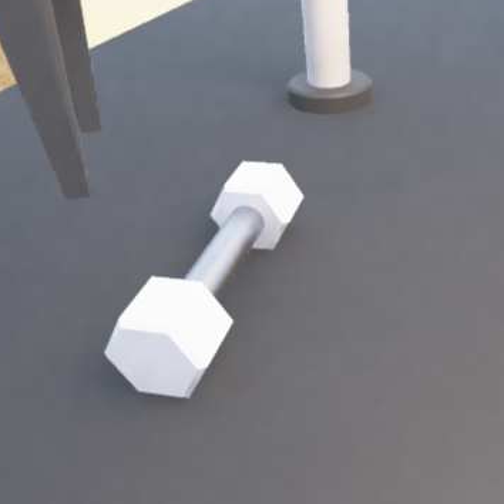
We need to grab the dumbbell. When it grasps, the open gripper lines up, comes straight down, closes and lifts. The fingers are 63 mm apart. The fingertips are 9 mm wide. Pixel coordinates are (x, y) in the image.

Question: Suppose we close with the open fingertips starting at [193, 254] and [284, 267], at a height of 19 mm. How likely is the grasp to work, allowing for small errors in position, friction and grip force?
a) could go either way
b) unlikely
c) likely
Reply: a
